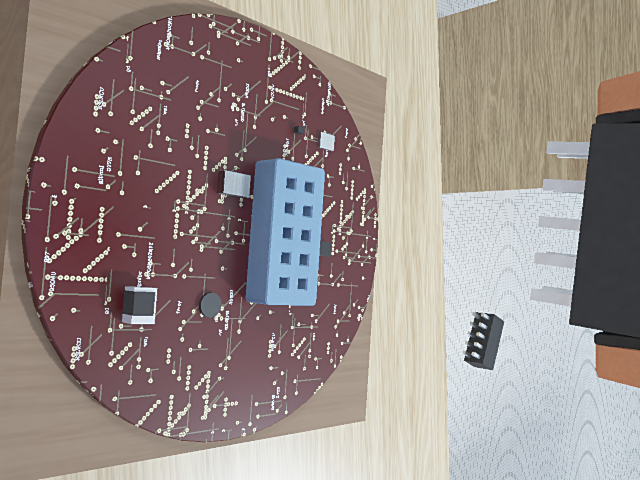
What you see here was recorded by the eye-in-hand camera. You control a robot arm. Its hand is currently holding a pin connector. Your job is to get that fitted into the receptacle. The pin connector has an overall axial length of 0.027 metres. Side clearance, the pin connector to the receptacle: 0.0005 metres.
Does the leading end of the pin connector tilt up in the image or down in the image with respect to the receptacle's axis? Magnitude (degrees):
6 deg up
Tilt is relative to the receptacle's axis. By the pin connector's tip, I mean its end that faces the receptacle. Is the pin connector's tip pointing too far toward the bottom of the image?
No
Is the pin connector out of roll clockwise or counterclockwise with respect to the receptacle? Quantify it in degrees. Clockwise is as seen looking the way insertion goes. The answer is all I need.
5 deg counterclockwise
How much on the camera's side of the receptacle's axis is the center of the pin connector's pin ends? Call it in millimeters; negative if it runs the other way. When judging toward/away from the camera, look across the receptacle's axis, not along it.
1.8
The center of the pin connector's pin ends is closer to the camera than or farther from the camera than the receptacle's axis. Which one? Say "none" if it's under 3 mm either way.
none
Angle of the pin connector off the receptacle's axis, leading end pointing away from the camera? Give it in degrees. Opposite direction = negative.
-9
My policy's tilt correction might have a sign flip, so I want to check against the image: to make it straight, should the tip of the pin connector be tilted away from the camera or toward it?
The tip should be tilted away from the camera.
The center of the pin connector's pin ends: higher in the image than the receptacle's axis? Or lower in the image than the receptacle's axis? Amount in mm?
2.6 mm higher
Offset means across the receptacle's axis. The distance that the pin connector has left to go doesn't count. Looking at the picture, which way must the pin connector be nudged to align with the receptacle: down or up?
Down
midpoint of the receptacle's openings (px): (297, 233)
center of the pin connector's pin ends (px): (545, 221)
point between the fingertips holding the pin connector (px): (605, 230)
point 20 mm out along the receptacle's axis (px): (342, 233)
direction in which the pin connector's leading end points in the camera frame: [-0.80, -0.11, 0.59]
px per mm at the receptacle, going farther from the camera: 2.3
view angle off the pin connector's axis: 74 deg
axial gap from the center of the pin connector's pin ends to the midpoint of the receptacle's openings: 84.1 mm
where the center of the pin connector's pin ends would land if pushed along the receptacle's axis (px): (293, 225)
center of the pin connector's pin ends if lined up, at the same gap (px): (549, 233)
